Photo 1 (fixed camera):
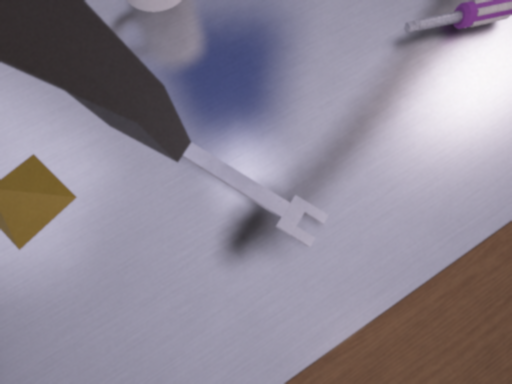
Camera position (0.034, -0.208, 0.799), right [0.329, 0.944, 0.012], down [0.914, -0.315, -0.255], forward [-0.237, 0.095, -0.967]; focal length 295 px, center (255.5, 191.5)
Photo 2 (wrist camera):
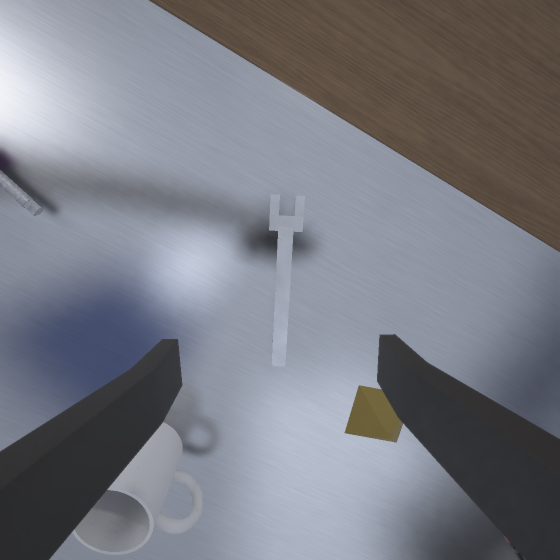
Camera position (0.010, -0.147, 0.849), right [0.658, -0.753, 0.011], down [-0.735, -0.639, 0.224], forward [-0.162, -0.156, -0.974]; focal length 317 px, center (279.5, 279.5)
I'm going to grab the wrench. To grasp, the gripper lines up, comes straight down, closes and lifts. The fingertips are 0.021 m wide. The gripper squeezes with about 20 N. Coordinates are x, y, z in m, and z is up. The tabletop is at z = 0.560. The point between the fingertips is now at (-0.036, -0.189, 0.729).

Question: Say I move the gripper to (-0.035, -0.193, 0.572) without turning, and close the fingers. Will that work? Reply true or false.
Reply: false

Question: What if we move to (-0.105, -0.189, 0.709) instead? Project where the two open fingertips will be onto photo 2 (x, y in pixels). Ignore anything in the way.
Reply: (109, 437) and (270, 434)

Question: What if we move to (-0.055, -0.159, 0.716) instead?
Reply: (109, 338) and (292, 334)

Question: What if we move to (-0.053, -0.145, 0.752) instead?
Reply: (21, 351) and (270, 346)

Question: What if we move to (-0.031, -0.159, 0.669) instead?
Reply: (175, 276) and (316, 273)

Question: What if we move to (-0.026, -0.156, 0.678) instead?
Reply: (170, 270) and (319, 267)

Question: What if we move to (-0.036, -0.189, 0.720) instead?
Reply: (186, 353) and (371, 349)

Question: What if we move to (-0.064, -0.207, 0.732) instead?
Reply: (172, 437) and (364, 433)
